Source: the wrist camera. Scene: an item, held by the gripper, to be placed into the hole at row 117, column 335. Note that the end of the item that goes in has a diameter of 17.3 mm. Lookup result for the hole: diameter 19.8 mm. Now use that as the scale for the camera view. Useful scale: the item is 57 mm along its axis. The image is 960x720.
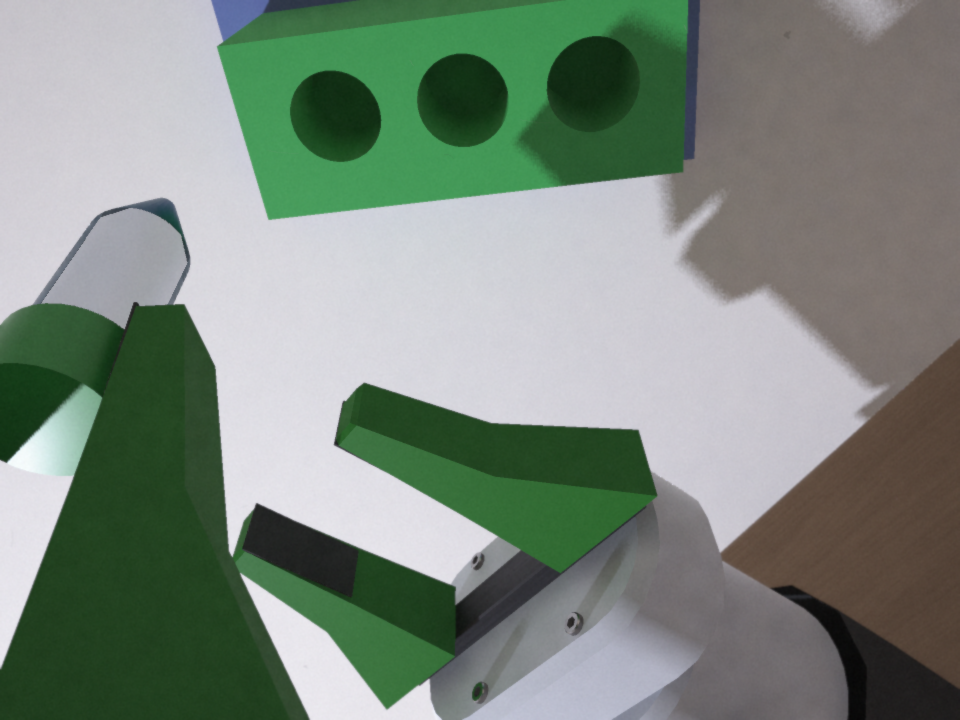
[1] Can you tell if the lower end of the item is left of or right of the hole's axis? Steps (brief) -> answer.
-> Leading end at (164, 207), hole at (335, 117)
Gap along the axis ≈ 31.3 mm
Pushed straight in, it lands at (213, 153)
Its miss has a component of 127.9 px left
Scale that way ≈ 4.53 px/mm
Offset = 127.9 / 4.53 = 28.2 mm
Final answer: Left
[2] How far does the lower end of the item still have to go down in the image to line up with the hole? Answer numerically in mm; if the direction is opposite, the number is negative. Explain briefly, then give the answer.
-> Leading end at (164, 207), hole at (335, 117)
Gap along the axis ≈ 31.3 mm
Pushed straight in, it lands at (213, 153)
Its miss has a component of 36.3 px down in the image
Scale that way ≈ 4.57 px/mm
Offset = 36.3 / 4.57 = 7.9 mm
Final answer: -7.9
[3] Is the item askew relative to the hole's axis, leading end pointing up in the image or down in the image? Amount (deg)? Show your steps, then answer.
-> Leading end at (164, 207)
50 mm back along its center line: (61, 385)
If it were straight, that would be at (33, 353)
The difference has a component of 35.7 px down in the image
At about 6.48 px/mm, that's 35.7 / 6.48 = 5.5 mm
Its back end leans asin(5.5 / 50) = 6° that way, so its leading end points up in the image
Final answer: 6 degrees up
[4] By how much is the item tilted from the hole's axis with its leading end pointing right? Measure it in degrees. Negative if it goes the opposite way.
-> -2
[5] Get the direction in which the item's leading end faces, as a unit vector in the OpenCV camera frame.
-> [-0.04, -0.64, 0.76]
